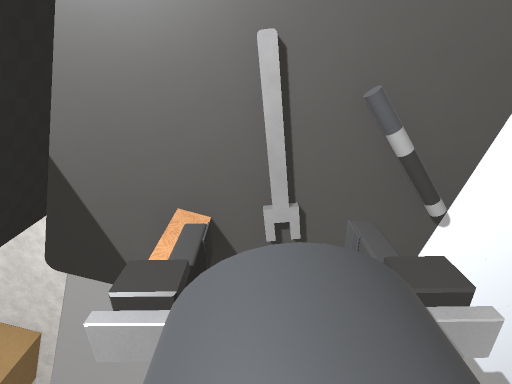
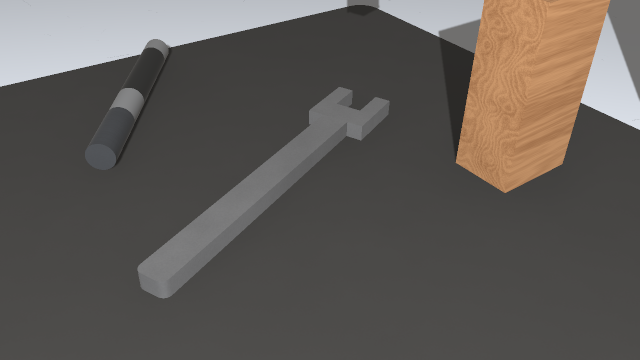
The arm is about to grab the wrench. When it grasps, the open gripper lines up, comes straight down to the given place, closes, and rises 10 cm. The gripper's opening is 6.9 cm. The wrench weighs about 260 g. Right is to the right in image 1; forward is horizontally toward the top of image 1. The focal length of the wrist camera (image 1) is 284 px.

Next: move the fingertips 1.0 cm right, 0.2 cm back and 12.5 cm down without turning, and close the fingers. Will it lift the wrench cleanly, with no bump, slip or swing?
No

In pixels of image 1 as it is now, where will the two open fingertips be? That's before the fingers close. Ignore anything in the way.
(242, 167) and (317, 165)
